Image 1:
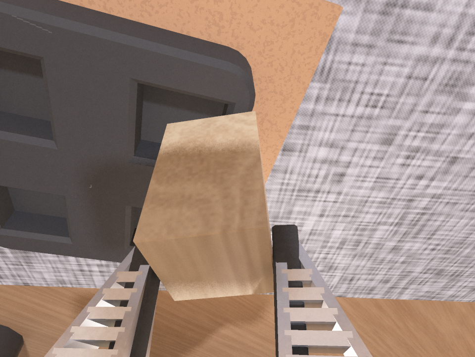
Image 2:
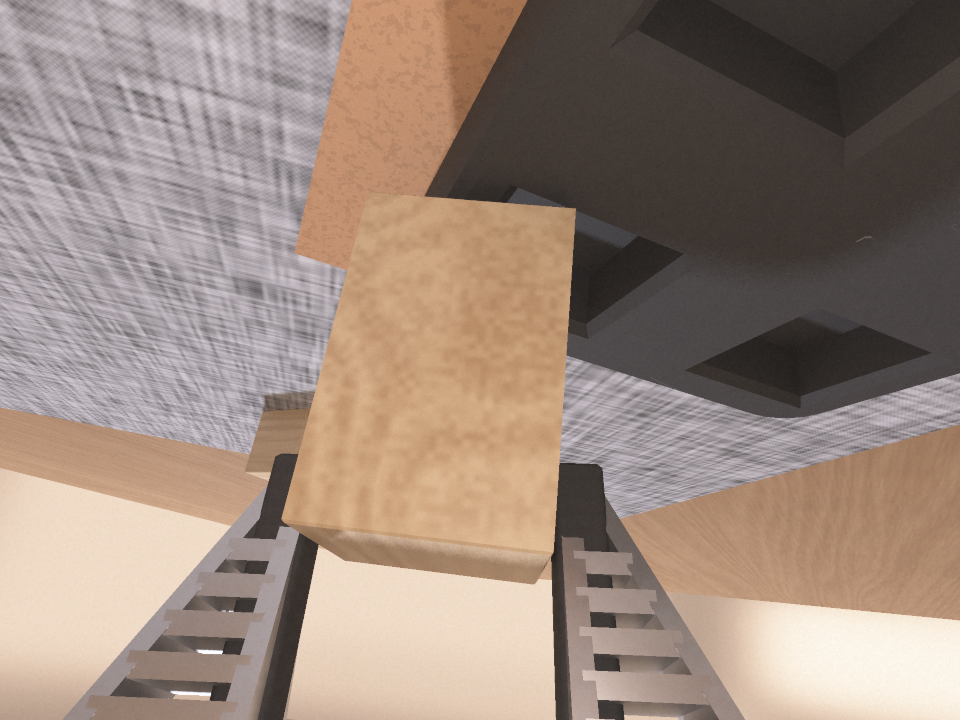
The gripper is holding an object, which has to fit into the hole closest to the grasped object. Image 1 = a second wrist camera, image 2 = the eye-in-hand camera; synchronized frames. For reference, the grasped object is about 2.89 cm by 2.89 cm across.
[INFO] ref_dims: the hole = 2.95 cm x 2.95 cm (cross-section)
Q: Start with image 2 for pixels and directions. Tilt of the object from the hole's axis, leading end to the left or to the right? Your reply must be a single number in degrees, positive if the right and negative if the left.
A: -0.8
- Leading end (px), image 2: (474, 260)
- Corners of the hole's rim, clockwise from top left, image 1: (135, 85), (228, 107), (210, 173), (132, 159)
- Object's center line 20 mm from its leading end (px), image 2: (456, 373)
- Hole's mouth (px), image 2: (556, 276)
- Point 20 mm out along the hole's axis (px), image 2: (546, 383)
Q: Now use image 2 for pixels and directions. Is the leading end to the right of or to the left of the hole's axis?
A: Left
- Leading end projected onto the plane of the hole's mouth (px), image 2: (477, 243)
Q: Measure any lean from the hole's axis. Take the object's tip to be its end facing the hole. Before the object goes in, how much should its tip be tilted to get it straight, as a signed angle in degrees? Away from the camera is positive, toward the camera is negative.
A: -2.1°
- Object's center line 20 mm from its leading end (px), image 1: (217, 192)
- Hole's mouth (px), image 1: (177, 134)
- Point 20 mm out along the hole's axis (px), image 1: (168, 171)
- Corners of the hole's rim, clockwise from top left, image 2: (517, 197), (684, 263), (585, 332), (448, 287)
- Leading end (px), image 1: (219, 152)
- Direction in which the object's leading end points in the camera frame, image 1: [-0.01, -0.69, 0.73]
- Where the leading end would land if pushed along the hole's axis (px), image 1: (219, 146)
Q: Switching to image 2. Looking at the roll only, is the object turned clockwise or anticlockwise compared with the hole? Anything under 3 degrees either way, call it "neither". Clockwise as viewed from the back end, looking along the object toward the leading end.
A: Anticlockwise
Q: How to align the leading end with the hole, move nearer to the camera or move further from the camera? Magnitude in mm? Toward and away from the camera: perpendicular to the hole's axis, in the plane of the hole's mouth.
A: Further, 6.9 mm
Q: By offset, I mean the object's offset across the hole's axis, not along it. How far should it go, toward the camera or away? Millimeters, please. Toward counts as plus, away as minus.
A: -6.9 mm
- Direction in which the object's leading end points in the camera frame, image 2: [0.12, -0.89, 0.44]
